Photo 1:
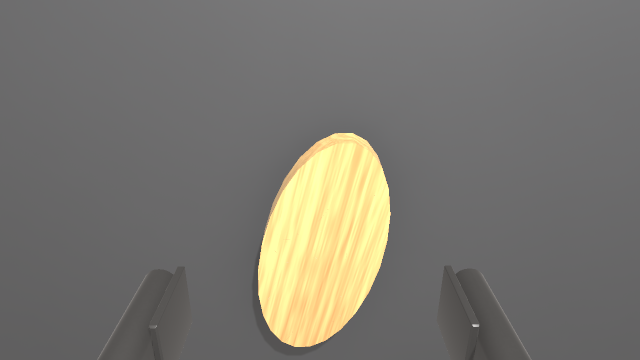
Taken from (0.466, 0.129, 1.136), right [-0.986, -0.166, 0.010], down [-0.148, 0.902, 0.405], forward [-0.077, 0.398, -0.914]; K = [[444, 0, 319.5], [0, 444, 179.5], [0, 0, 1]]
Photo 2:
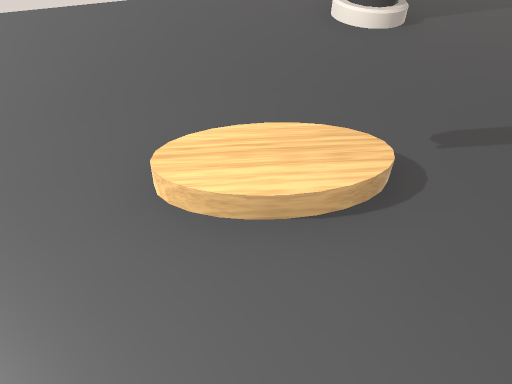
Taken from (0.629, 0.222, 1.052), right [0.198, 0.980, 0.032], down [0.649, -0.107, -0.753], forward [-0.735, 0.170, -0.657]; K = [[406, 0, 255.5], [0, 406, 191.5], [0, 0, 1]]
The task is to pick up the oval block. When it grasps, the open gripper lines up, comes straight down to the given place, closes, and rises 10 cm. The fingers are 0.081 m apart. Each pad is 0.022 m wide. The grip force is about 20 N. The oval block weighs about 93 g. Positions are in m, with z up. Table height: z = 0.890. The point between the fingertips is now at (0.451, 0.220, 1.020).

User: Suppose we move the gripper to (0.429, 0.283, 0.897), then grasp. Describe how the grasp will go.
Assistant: A finger hits the oval block on the way in.

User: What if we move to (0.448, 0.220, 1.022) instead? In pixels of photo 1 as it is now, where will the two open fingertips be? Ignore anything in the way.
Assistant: (196, 299) and (450, 298)

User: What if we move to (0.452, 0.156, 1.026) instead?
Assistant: (192, 105) and (511, 106)

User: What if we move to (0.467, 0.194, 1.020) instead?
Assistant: (139, 218) and (412, 218)

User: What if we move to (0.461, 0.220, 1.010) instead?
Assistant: (165, 271) and (402, 270)
